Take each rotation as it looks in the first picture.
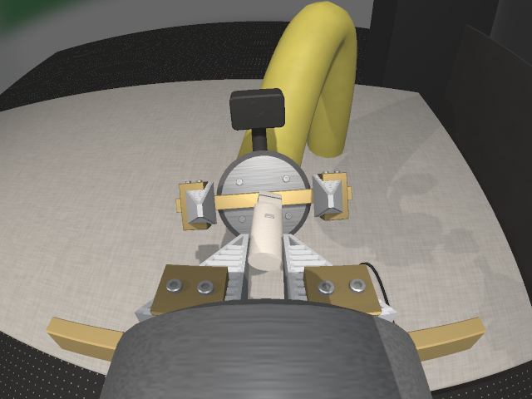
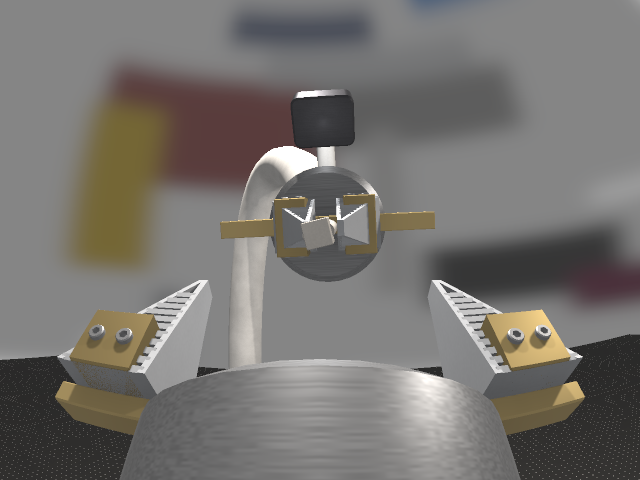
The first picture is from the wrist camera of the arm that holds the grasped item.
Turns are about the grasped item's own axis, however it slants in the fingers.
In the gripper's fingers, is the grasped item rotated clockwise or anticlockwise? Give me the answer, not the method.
clockwise
